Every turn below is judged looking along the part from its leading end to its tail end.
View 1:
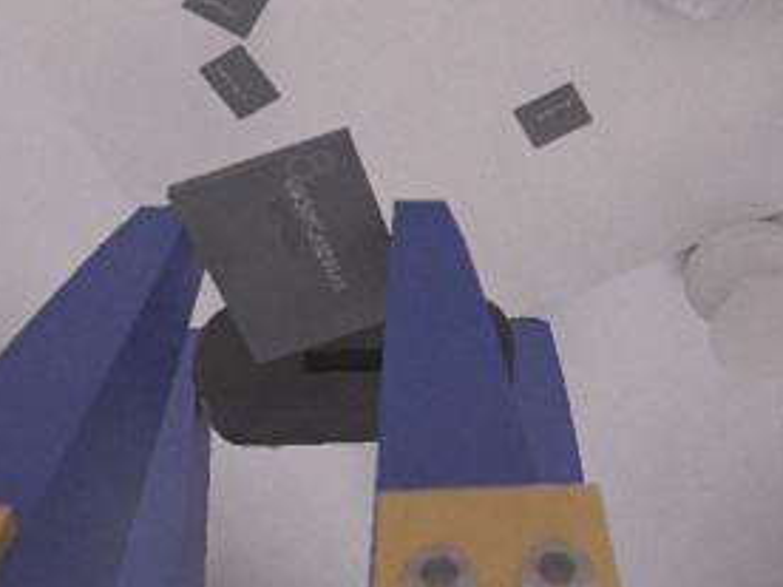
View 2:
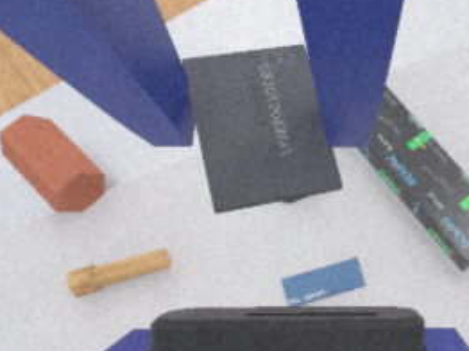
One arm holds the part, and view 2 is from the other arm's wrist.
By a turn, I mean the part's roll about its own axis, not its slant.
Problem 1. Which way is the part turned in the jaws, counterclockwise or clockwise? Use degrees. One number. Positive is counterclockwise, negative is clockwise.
-9
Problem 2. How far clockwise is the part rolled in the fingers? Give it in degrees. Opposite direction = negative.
9
